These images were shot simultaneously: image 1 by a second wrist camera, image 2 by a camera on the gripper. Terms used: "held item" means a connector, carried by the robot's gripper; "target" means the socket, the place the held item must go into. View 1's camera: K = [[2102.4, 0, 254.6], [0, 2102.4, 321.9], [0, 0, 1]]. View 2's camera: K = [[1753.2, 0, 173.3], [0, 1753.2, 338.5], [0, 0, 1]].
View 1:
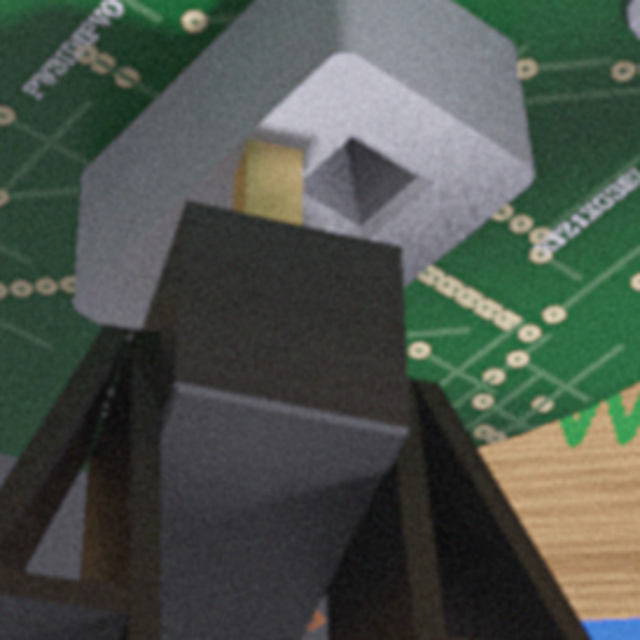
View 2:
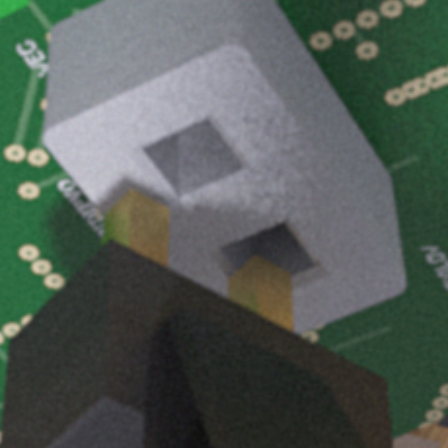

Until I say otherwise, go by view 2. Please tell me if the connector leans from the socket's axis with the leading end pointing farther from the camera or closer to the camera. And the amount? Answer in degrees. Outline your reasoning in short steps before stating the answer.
Leading end at [199, 244]
10 mm back along its center line: [199, 340]
If it were straight, that would be at [202, 338]
The difference has a component of 2.6 px farther from the camera
At about 9.23 px/mm, that's 2.6 / 9.23 = 0.3 mm
Its rear end leans asin(0.3 / 10) = 2° that way, so its leading end points closer to the camera
=> closer, 2°
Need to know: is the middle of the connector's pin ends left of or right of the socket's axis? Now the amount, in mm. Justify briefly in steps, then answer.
Leading end at [199, 244], socket at [232, 215]
Gap along the axis ≈ 0.2 mm
Pushed straight in, it lands at [198, 242]
Its miss has a component of 34.6 px left
Scale that way ≈ 12.9 px/mm
Offset = 34.6 / 12.9 = 2.7 mm
=> left, 2.7 mm
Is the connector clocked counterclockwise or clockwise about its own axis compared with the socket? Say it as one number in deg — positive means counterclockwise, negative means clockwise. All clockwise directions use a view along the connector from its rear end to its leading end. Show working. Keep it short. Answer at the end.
Across its leading end, its midline runs from [117, 202] to [277, 285]
Matched to the socket, that would run from [147, 181] to [246, 303]
So it's rolled about 23° counterclockwise
=> 23
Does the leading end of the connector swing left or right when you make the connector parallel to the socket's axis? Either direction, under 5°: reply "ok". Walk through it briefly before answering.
Leading end at [199, 244]
10 mm back along its center line: [199, 340]
If it were straight, that would be at [202, 338]
The difference has a component of 2.3 px left
At about 13.48 px/mm, that's 2.3 / 13.48 = 0.2 mm
Its rear end leans asin(0.2 / 10) = 1° that way, so its leading end points right
=> ok
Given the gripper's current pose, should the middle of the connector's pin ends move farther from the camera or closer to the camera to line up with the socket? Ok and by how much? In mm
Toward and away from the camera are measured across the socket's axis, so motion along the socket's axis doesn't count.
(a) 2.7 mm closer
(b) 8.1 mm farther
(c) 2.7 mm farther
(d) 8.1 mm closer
a
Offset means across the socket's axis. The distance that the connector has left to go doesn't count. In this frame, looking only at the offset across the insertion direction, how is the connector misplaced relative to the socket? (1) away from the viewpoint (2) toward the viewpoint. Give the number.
1
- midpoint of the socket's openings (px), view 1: [297, 241]
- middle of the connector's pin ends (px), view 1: [243, 230]
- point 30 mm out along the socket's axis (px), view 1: [311, 614]
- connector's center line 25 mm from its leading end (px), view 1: [232, 531]
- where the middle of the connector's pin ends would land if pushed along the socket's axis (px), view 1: [243, 227]
